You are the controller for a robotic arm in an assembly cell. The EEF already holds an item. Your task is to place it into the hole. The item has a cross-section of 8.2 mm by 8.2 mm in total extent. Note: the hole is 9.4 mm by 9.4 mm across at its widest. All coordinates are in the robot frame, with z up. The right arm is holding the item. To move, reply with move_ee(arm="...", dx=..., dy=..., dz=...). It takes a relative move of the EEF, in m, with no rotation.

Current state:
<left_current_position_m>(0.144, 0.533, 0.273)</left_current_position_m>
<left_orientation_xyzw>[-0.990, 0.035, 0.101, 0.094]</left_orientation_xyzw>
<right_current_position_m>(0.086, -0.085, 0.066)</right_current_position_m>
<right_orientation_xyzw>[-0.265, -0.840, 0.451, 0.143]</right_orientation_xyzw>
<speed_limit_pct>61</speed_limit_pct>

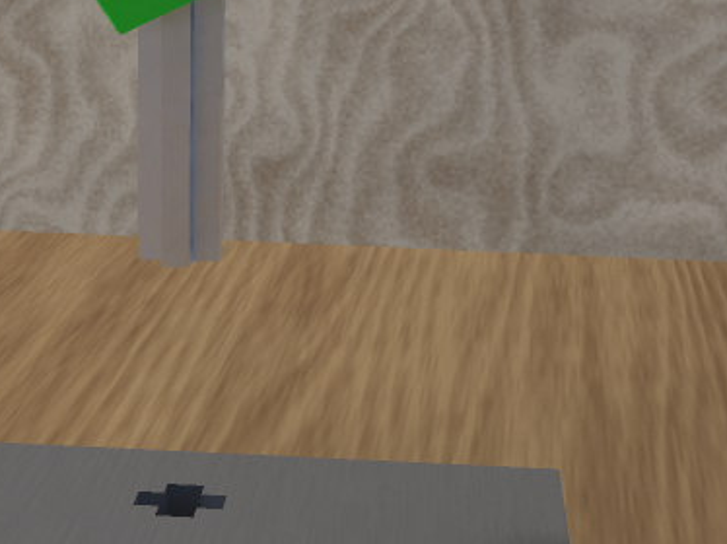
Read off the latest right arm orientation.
[-0.265, -0.840, 0.451, 0.143]
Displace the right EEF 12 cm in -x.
move_ee(arm="right", dx=-0.120, dy=0.000, dz=0.000)
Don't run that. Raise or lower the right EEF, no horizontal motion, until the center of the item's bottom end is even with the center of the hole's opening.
move_ee(arm="right", dx=0.000, dy=0.000, dz=-0.026)
